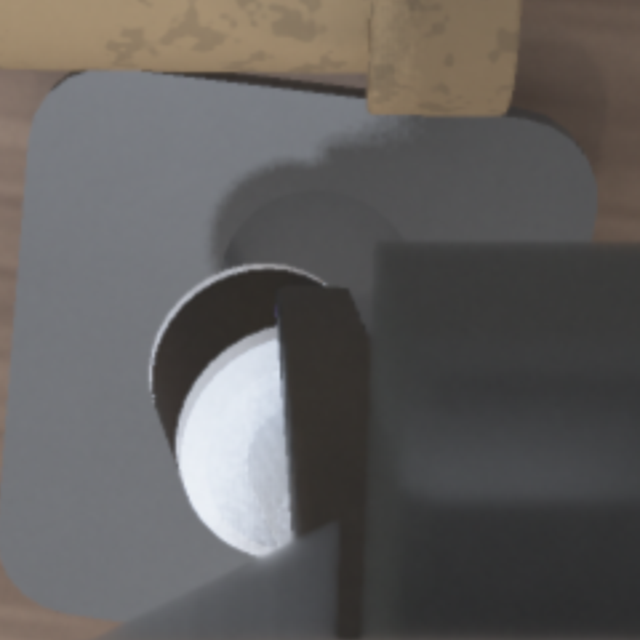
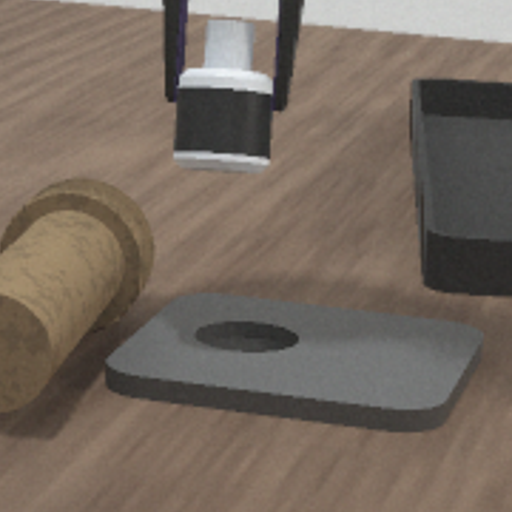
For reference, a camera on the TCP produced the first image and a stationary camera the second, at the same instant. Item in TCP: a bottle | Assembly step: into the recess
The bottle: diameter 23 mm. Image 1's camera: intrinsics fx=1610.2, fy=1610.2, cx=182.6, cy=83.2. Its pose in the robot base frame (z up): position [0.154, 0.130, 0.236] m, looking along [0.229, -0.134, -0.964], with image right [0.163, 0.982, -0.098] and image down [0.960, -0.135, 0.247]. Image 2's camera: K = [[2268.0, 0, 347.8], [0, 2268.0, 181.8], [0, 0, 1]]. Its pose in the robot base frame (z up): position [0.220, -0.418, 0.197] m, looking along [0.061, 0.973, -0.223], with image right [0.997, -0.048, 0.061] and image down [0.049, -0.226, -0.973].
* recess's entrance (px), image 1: (317,282)
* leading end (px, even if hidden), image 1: (252,359)
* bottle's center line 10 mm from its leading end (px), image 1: (273,398)
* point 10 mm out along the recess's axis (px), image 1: (316,311)
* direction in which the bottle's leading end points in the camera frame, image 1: [-0.17, -0.23, 0.96]
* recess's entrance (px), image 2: (246,336)
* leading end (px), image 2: (220,170)
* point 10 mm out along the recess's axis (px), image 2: (248,297)
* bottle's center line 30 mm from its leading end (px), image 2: (229,45)
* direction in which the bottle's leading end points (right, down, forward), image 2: [-0.07, 1.00, -0.04]
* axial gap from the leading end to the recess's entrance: 42.4 mm
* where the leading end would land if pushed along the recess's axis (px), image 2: (211,340)
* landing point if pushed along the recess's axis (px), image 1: (270,227)
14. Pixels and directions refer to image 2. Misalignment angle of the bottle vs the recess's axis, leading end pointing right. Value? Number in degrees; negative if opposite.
-1
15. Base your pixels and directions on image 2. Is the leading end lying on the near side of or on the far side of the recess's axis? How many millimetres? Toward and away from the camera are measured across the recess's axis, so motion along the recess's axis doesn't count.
near side, 5.1 mm
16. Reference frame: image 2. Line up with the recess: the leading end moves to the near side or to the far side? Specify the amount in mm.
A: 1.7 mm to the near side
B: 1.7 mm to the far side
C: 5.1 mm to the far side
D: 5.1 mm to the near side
C
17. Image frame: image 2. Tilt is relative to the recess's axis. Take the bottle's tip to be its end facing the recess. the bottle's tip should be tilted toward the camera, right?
no
